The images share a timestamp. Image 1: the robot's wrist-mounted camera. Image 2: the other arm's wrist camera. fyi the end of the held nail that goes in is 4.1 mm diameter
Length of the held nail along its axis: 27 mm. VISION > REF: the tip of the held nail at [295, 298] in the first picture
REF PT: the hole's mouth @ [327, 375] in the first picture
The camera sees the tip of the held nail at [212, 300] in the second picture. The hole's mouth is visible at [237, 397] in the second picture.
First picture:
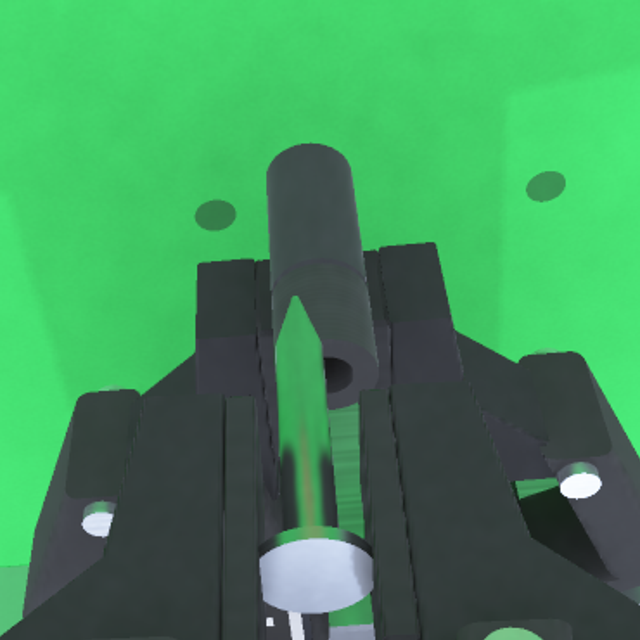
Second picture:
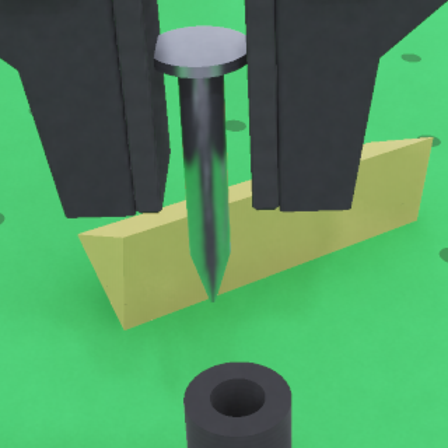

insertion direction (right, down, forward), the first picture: [-0.02, -0.58, 0.81]
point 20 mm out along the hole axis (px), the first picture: [344, 561]

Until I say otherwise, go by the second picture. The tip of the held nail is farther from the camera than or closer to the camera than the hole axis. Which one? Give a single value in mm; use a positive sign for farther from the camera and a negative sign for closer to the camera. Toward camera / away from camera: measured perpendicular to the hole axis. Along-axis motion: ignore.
12.4

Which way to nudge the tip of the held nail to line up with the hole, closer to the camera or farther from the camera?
closer
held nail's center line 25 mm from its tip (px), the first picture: [312, 546]

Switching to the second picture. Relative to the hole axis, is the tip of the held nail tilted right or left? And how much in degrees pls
0 degrees
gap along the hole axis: 1.8 mm
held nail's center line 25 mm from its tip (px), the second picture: [200, 72]
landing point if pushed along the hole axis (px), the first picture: [294, 284]
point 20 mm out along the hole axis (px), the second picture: [230, 213]
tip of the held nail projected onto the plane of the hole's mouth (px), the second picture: [213, 314]

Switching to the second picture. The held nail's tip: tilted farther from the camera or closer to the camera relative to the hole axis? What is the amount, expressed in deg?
0 degrees
